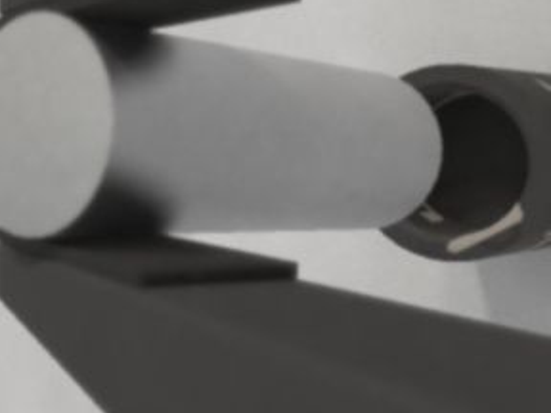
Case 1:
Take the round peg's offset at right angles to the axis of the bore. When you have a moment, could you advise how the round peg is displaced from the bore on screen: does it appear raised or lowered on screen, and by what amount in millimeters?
Raised, 1.8 mm

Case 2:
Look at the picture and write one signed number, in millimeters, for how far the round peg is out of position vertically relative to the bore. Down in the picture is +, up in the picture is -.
-1.8 mm

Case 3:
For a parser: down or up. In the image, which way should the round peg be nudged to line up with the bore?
down

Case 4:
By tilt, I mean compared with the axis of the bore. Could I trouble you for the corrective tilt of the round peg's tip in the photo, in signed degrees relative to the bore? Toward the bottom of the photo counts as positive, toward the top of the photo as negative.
-2.7°
